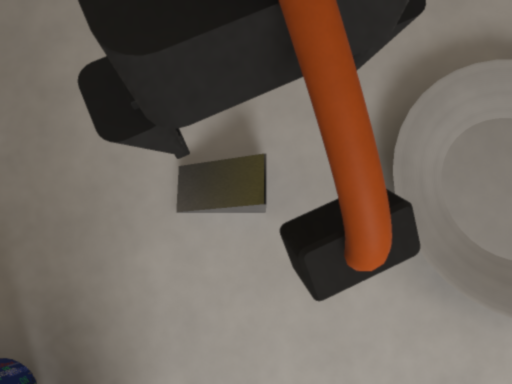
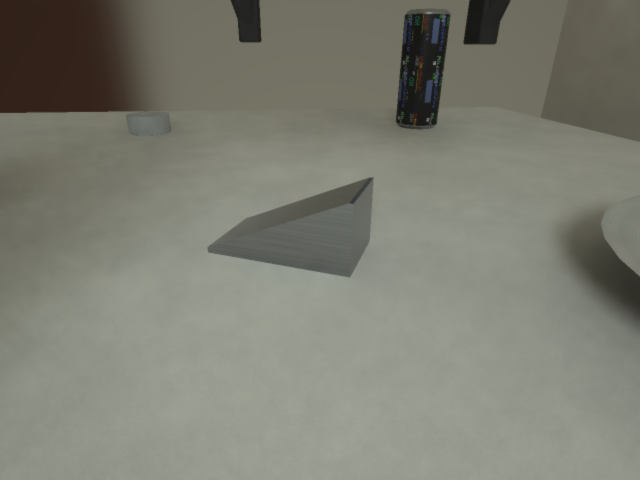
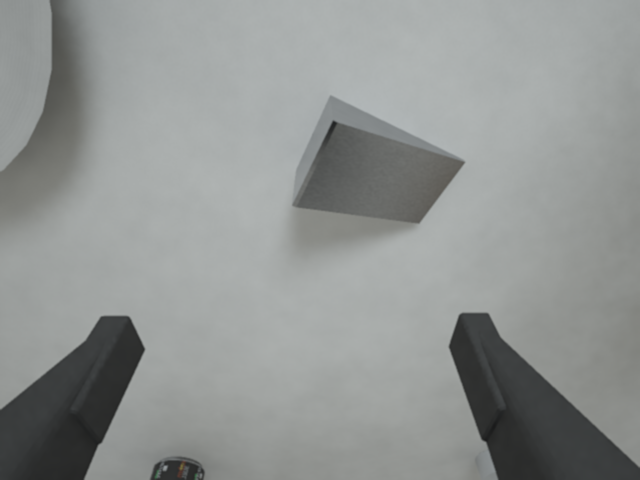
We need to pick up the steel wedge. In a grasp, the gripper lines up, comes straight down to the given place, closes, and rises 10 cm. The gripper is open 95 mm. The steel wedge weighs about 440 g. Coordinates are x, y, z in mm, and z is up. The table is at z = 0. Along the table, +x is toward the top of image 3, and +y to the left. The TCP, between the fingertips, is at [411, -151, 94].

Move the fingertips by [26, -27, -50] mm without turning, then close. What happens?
The fingers miss it, and close on air.

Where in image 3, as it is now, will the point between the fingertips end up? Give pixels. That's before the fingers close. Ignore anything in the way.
[372, 179]
